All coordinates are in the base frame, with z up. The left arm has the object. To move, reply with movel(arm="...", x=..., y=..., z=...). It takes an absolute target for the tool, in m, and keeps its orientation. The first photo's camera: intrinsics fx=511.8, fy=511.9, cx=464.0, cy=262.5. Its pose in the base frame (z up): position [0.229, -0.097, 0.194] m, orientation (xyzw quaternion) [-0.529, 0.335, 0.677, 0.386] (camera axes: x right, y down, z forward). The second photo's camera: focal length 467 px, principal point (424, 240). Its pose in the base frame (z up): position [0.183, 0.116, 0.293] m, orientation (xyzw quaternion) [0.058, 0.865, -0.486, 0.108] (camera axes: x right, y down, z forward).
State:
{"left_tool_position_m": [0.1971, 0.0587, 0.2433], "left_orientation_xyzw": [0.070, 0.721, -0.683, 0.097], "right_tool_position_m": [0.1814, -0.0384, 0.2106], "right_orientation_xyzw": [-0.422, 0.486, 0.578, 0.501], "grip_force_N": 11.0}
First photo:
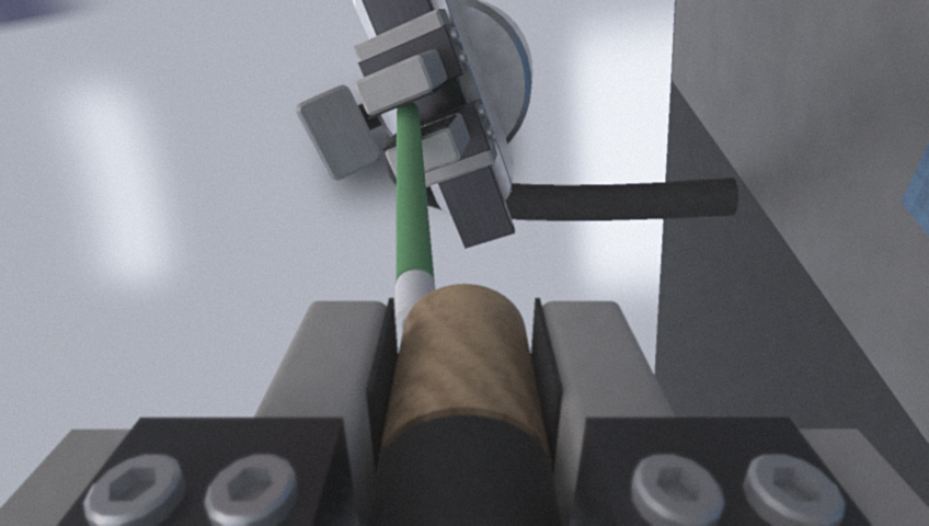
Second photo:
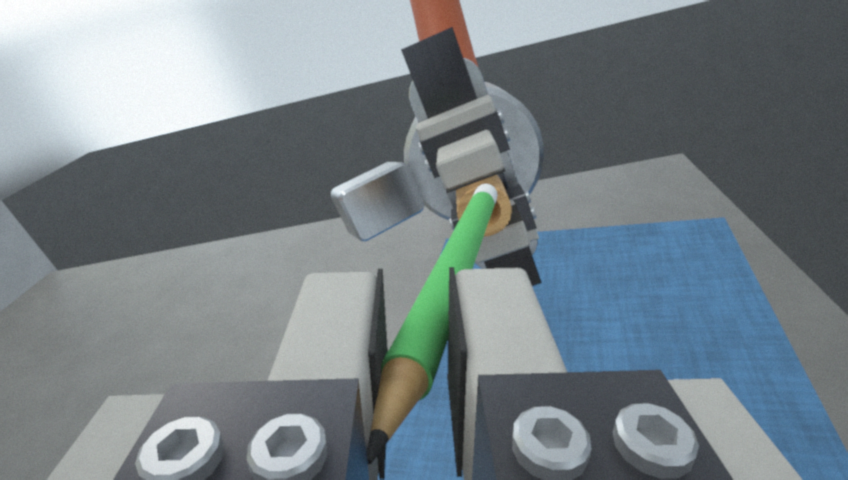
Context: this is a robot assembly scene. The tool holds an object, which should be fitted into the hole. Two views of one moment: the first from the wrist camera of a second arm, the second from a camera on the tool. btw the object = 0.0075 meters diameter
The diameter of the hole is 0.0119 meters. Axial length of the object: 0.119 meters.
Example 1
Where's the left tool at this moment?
[0.1971, 0.0587, 0.2433]

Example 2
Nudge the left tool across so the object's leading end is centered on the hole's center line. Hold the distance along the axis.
movel(arm="left", x=0.1989, y=0.0602, z=0.2349)

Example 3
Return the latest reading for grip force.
11.0 N
